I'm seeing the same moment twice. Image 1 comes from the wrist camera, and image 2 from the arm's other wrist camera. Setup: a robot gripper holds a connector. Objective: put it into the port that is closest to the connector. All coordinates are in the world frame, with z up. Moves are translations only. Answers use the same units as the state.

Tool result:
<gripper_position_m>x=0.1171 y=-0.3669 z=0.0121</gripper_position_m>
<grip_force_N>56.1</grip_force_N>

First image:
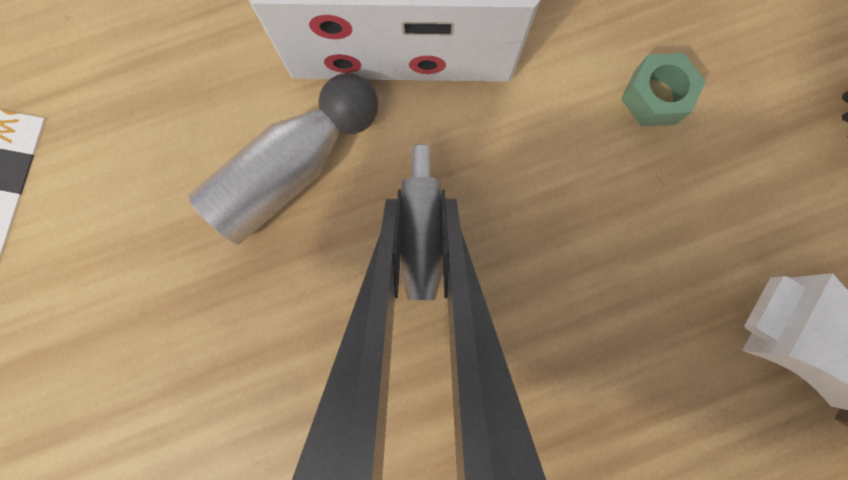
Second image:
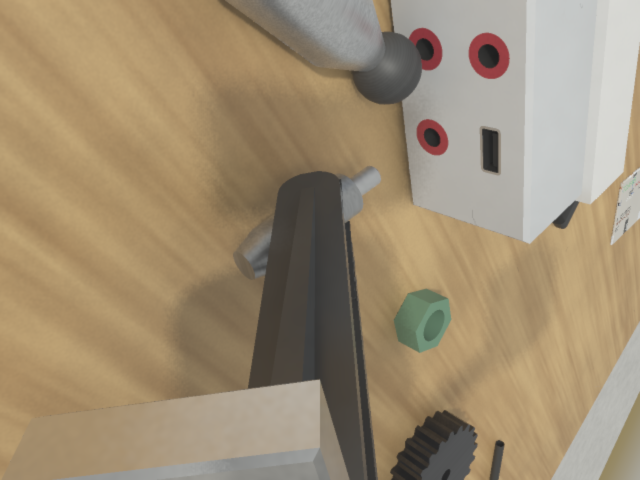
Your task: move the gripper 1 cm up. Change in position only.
x=0.0000 y=0.0000 z=0.0100
